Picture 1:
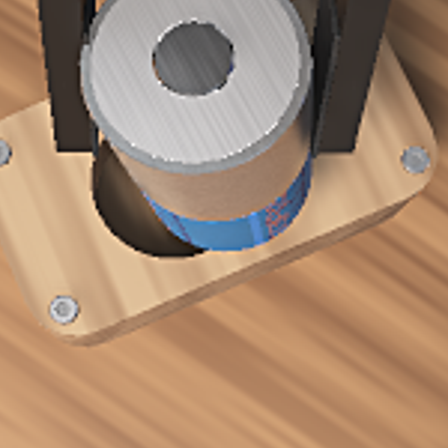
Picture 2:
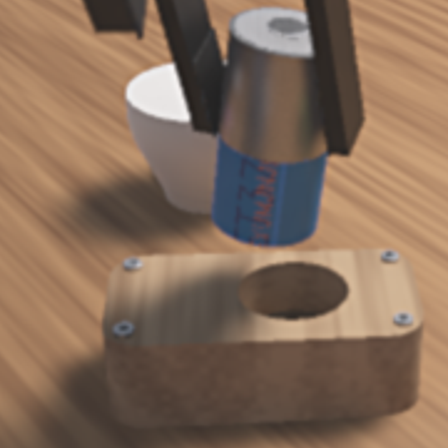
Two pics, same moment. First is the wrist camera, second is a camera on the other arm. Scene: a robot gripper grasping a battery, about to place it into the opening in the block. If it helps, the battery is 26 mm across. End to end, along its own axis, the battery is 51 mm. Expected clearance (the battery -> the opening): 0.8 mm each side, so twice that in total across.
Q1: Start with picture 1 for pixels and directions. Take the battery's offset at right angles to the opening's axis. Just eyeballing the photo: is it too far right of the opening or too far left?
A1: It's too far right.
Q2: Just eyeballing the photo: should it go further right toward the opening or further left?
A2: It should go further left.
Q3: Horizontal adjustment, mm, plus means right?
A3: -8.4 mm
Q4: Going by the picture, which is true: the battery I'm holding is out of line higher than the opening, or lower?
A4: lower
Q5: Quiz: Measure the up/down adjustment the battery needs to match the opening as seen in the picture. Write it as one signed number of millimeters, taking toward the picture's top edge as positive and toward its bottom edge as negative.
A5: +2.5 mm
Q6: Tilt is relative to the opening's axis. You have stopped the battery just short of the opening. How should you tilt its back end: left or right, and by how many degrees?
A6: Right, 8°
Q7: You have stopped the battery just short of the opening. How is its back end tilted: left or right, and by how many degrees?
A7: Left, 8°
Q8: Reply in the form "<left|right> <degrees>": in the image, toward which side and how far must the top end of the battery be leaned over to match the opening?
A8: right 8
